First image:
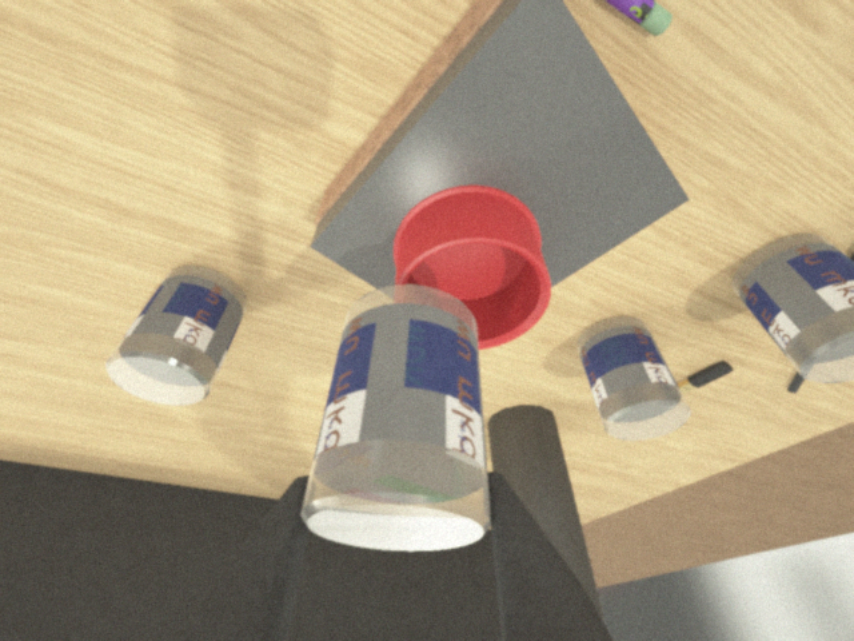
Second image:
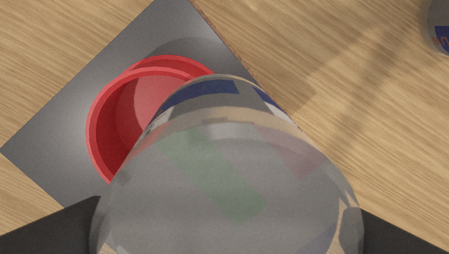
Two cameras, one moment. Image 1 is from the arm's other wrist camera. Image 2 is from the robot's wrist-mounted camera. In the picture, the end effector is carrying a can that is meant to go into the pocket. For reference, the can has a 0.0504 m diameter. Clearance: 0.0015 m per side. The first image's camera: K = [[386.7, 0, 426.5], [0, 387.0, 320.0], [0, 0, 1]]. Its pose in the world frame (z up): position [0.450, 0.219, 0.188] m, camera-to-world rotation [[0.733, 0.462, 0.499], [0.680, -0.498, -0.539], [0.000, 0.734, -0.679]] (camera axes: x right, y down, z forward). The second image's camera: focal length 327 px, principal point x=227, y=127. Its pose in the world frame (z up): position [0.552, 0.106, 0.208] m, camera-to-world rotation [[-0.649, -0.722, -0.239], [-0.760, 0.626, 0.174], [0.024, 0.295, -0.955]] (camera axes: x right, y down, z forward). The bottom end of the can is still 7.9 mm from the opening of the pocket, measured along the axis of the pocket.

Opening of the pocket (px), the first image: x=471, y=302
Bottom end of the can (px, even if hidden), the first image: x=411, y=328
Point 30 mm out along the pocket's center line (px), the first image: x=478, y=365
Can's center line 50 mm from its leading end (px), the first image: x=401, y=455
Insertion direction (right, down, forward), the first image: [0.00, -0.73, 0.68]
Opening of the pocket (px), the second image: x=160, y=140
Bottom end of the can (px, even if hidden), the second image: x=218, y=138
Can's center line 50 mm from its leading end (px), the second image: x=224, y=203
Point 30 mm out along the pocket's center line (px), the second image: x=143, y=172
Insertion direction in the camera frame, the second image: [-0.02, -0.29, 0.96]
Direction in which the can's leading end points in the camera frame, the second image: [-0.06, -0.28, 0.96]
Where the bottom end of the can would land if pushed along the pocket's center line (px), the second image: x=218, y=132
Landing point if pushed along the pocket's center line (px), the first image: x=411, y=313
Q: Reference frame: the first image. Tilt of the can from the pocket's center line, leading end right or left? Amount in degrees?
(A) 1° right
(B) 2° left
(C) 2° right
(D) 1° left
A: C
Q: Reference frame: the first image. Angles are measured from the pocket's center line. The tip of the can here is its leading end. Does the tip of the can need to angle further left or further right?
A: Further left
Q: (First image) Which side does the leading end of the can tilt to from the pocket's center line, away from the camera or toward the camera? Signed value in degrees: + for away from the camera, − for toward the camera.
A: -1
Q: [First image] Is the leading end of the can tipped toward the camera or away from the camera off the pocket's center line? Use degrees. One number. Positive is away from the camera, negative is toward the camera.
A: -1
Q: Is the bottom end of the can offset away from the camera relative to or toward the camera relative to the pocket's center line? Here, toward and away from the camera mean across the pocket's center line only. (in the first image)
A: Away
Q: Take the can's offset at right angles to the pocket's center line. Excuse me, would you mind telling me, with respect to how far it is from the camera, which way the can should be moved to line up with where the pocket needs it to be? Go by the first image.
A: Nearer the camera
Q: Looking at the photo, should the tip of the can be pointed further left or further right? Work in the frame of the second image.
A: It should be pointed further right.
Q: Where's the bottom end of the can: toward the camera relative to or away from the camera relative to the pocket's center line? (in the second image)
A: Toward
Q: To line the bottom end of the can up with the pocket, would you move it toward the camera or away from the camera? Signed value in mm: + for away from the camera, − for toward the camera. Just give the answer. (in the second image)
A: 10
